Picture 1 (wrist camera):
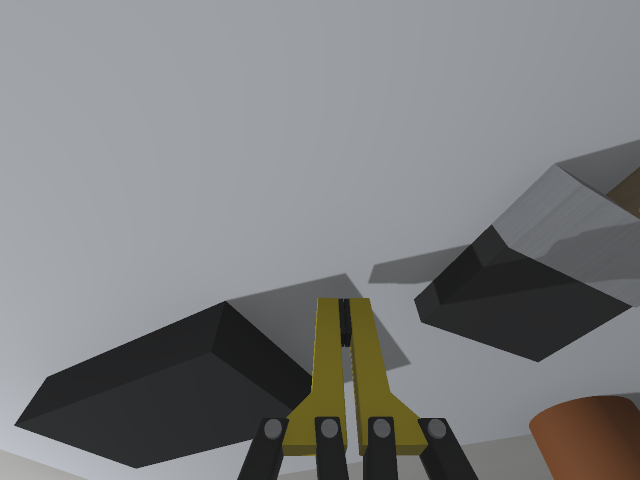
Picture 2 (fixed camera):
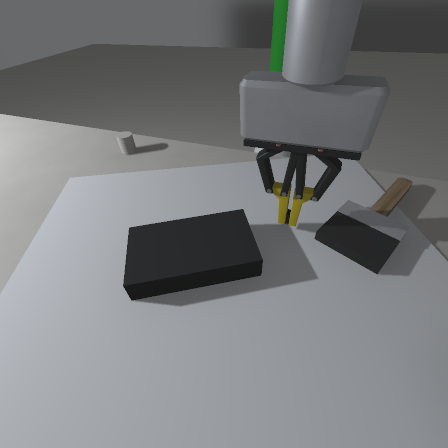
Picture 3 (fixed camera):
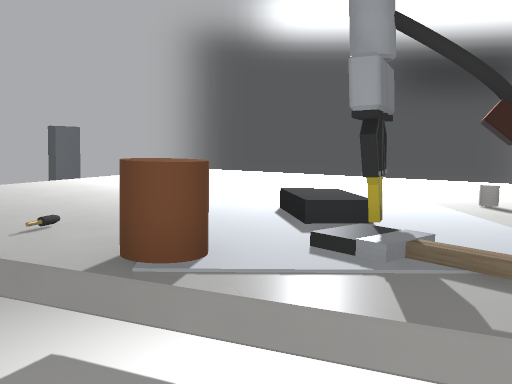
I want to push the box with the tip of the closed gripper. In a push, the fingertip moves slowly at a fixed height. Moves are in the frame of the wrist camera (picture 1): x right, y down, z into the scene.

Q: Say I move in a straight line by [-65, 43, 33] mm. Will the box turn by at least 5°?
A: No

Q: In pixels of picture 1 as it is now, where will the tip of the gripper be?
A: [206, 378]
